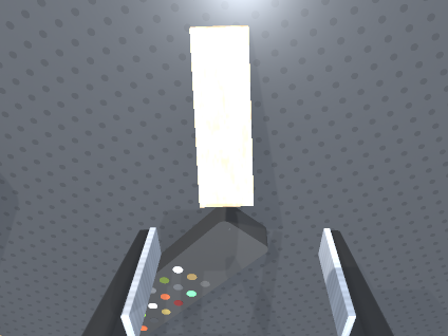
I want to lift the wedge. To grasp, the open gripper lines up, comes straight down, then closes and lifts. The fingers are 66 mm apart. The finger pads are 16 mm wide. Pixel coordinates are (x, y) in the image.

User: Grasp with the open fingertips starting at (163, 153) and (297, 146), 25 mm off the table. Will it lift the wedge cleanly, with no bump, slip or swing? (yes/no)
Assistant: yes
